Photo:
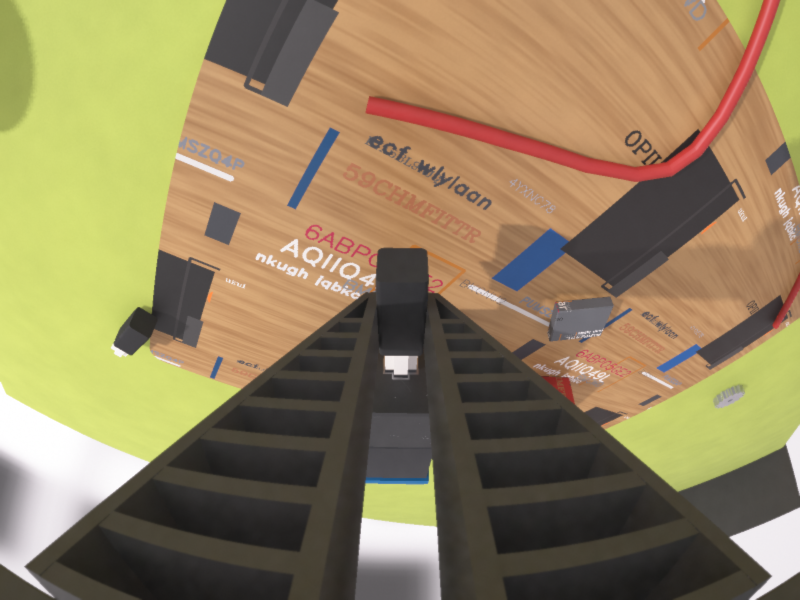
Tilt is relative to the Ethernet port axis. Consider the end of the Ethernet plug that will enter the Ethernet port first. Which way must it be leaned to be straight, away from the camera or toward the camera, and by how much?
Away from the camera, 2°
